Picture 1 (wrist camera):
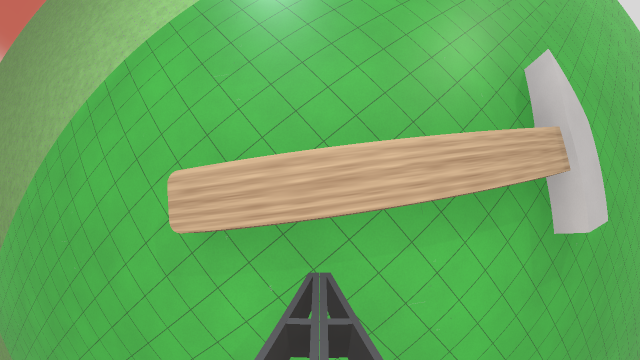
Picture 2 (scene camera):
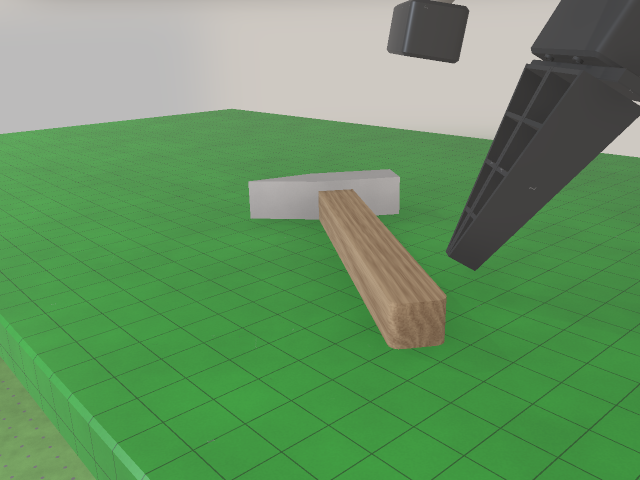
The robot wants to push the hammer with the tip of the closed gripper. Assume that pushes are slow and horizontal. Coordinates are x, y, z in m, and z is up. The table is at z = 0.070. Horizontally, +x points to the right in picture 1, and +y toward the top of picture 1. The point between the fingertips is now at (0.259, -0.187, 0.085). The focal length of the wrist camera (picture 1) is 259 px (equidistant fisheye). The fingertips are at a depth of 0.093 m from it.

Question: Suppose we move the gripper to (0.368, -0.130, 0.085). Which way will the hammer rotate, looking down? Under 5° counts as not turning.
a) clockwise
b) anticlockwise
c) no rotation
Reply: a

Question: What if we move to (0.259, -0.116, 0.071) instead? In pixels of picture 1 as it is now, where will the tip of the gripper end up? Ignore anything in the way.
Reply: (319, 125)

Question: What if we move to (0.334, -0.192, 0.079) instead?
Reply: (479, 282)
